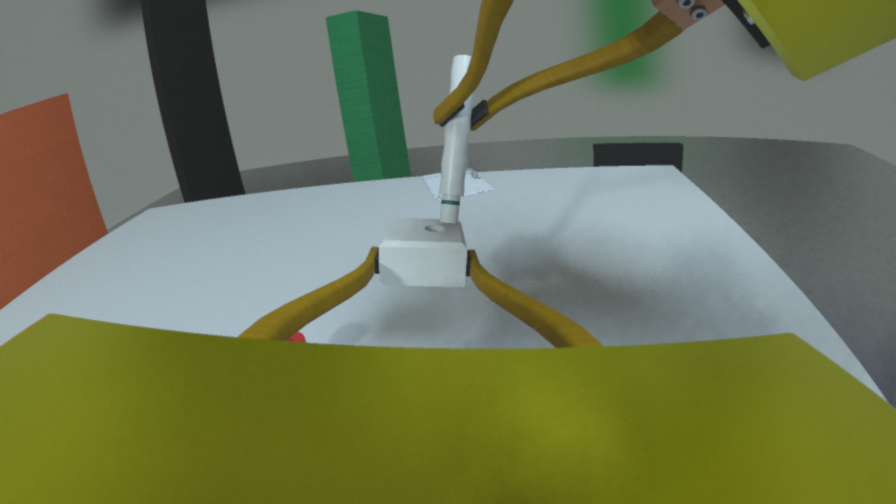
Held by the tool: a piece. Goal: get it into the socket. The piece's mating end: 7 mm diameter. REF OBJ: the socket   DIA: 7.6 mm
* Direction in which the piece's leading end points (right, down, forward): [-0.10, 0.99, 0.08]
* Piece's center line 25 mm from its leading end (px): [455, 156]
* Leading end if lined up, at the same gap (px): [434, 224]
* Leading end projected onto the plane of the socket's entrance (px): [448, 226]
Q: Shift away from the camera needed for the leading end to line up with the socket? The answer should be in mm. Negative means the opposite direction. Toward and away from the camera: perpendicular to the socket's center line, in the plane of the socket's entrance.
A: -2.9
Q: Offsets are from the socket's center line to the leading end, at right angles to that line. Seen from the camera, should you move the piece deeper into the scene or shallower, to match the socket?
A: Shallower
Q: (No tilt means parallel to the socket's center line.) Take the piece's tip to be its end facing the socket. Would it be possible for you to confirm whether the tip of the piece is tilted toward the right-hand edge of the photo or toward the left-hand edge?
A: It is tilted toward the left-hand edge.
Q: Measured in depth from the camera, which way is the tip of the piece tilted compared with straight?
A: Toward the camera
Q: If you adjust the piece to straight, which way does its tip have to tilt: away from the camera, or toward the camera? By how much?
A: Away from the camera, 17 degrees
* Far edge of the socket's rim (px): [435, 225]
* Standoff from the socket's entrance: 1.5 mm
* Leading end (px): [448, 222]
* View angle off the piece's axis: 89 degrees
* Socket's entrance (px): [434, 228]
